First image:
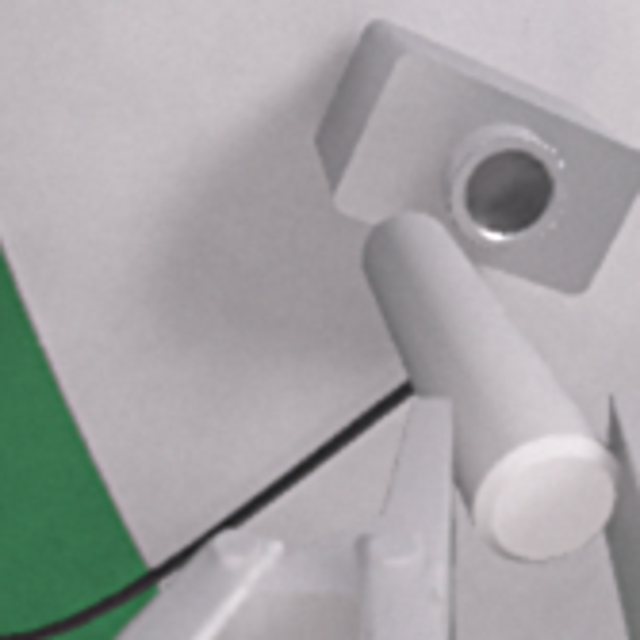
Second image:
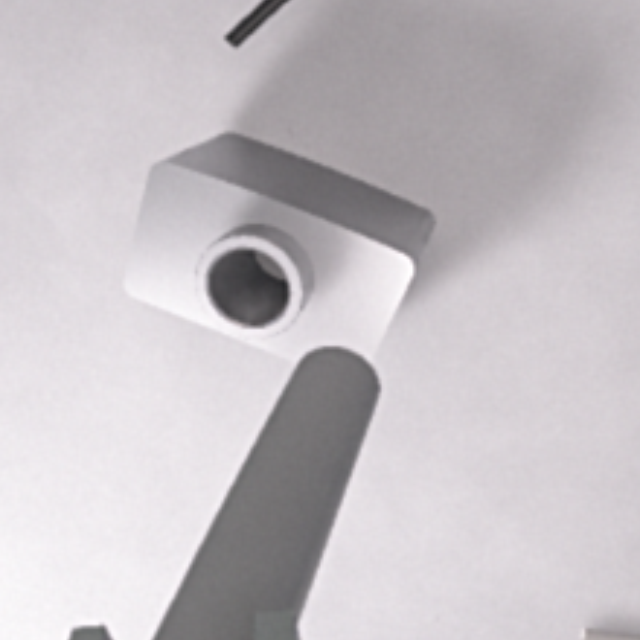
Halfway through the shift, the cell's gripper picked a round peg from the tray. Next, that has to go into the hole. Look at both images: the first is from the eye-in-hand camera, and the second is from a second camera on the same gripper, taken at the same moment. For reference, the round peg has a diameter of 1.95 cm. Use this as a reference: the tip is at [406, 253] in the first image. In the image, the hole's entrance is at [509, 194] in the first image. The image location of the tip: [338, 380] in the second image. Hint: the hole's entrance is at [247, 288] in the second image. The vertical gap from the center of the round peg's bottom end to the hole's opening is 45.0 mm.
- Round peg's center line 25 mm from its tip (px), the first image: [431, 298]
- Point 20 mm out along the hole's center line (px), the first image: [533, 222]
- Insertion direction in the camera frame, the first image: [-0.25, -0.28, 0.93]
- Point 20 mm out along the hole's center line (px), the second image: [222, 315]
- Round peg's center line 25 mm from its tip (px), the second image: [309, 444]
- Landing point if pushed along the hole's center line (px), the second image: [376, 307]
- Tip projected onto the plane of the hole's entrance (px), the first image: [372, 183]
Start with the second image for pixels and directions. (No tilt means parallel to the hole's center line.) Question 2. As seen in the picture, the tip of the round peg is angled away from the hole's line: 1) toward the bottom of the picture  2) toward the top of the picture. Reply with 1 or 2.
2
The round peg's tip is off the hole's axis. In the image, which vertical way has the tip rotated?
Up
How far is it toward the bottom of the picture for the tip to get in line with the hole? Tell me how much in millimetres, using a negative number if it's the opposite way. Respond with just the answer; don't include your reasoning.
-1.4
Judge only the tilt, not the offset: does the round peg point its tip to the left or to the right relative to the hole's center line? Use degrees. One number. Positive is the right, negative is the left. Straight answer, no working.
0
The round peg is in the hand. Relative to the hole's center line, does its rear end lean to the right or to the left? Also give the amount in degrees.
0 degrees
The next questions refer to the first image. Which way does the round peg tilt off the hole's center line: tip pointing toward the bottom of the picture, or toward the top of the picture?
Down
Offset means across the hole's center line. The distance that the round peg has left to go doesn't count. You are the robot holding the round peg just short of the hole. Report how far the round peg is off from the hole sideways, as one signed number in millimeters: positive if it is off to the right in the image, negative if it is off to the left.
-36.2 mm
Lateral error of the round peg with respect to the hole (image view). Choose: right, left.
Left
